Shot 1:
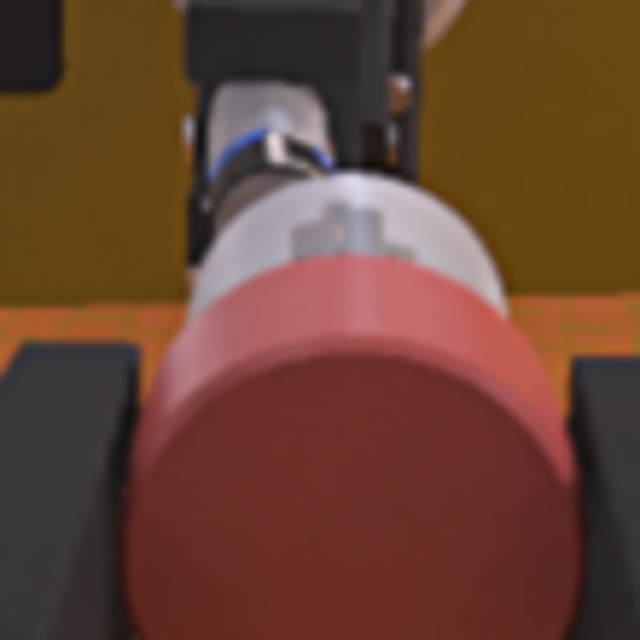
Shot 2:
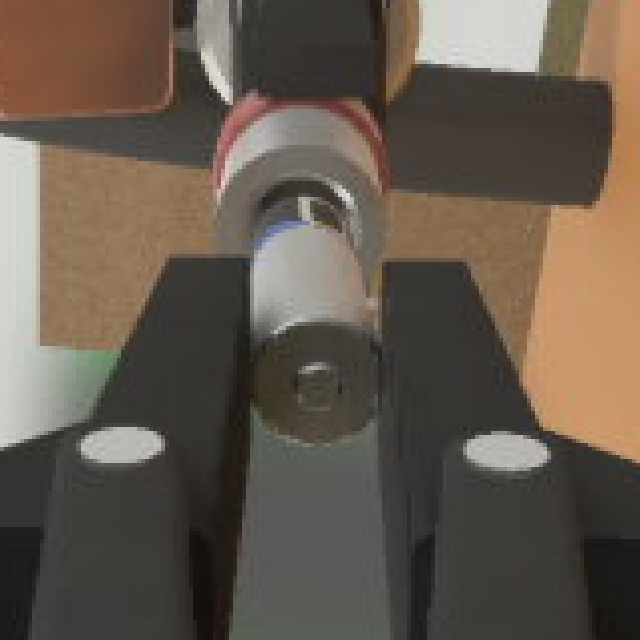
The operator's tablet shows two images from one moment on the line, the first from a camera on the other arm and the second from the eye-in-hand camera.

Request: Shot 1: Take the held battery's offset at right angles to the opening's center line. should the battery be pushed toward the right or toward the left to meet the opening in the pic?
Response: toward the right
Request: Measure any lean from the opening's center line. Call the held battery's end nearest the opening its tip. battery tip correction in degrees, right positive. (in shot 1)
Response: -2
